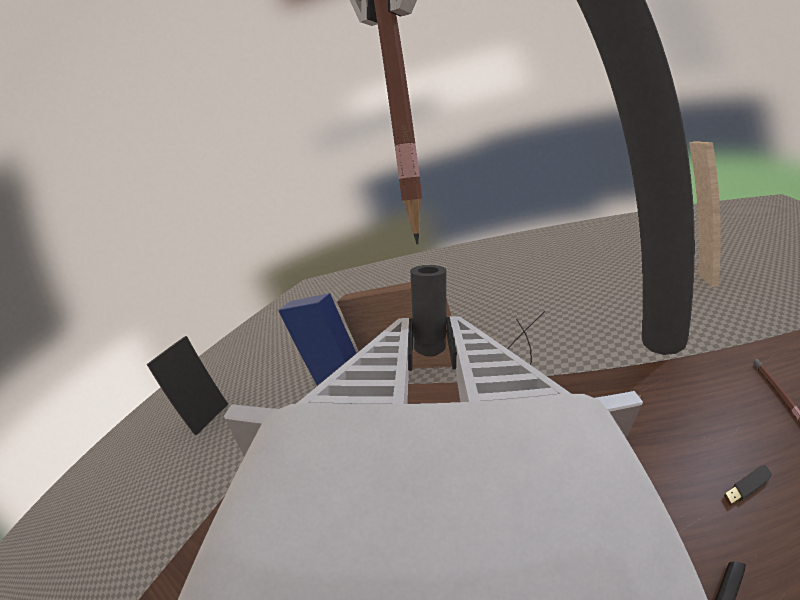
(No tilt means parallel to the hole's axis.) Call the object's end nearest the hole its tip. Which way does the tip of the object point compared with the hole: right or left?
Right
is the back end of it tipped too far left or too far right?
left
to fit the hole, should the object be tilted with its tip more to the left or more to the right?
left
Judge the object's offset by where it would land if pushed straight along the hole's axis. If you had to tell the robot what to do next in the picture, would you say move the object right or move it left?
I'd say move it right.
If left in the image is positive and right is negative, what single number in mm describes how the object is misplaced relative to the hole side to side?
+4.2 mm
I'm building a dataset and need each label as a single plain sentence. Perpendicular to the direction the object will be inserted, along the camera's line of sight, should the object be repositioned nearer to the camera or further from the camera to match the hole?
It should be repositioned nearer to the camera.
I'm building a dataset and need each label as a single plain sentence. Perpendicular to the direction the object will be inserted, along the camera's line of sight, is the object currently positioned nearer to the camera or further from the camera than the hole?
It is positioned further from the camera.
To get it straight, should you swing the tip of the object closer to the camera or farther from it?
farther
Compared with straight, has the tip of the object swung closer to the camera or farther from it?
closer
